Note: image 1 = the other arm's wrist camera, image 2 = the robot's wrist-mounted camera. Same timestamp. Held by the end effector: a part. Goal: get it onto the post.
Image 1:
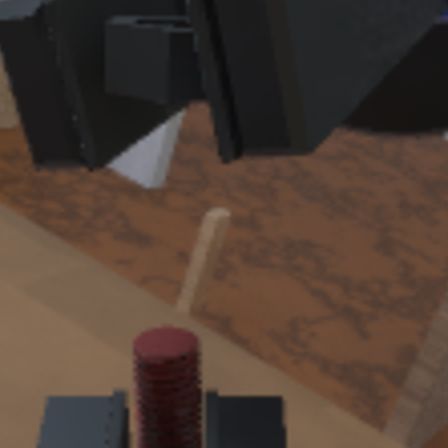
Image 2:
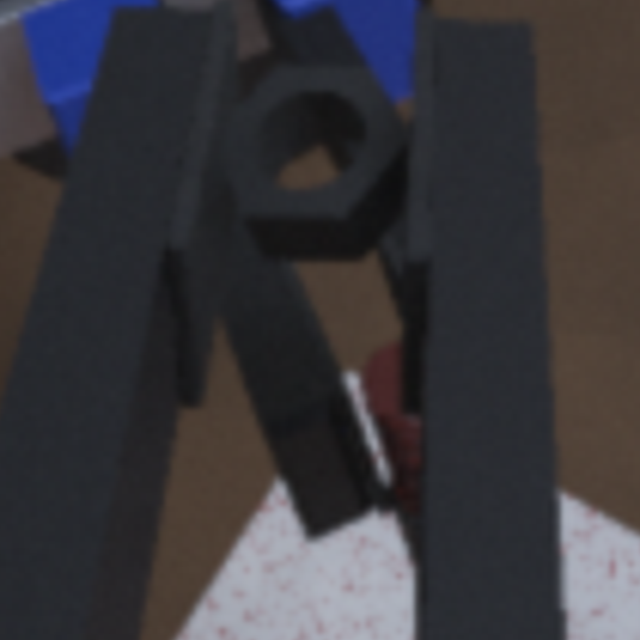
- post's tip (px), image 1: x=166, y=341
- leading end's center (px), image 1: x=172, y=92
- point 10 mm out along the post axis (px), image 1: x=163, y=261
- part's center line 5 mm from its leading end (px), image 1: x=174, y=41
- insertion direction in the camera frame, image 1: [0.00, 0.89, 0.45]
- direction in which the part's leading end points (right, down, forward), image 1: [-0.06, 0.93, 0.36]
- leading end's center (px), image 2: x=328, y=186
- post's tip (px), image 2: x=402, y=377
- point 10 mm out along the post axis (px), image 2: x=383, y=314
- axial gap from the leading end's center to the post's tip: 28.7 mm
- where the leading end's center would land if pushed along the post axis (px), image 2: x=390, y=386
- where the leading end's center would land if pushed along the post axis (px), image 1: x=178, y=339
